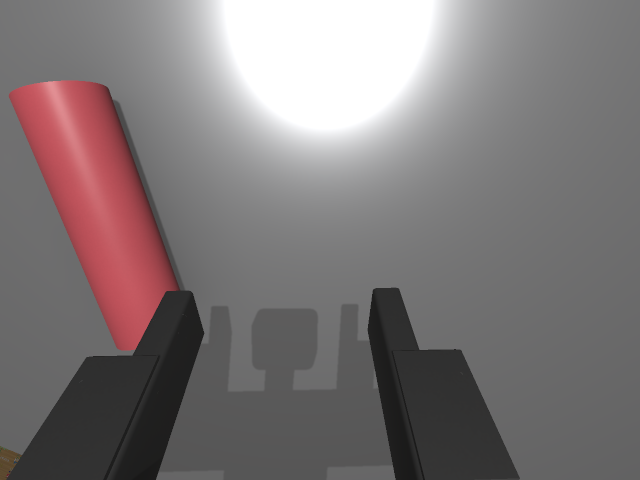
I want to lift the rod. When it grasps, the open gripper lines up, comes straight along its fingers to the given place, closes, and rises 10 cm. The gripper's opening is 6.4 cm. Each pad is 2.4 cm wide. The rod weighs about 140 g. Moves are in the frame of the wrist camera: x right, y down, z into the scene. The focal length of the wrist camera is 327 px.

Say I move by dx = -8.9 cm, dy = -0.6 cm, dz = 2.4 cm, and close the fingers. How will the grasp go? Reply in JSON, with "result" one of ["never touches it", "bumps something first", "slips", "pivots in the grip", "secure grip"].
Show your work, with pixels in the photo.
Open fingertips: [19, 287] and [164, 285]
Their height above the table: 5.0 cm
Way in: clear.
Between the pads: nothing. They close 0.8 cm short of it.
Answer: {"result": "never touches it"}

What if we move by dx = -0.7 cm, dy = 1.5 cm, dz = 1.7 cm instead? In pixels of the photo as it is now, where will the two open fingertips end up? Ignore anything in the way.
[197, 340] and [346, 337]

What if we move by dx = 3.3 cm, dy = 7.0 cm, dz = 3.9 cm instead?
[294, 437] and [423, 433]

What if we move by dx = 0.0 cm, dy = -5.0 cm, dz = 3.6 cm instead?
[226, 194] and [358, 193]

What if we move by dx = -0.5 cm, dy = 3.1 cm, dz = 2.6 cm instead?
[209, 368] and [349, 365]

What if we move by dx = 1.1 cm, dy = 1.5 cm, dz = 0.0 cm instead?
[228, 353] and [398, 350]

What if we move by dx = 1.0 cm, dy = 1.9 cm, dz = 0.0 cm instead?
[226, 364] and [396, 361]

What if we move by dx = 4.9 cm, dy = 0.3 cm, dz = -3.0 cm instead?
[333, 347] and [556, 343]

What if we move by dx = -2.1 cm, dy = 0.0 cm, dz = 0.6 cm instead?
[152, 310] and [315, 307]
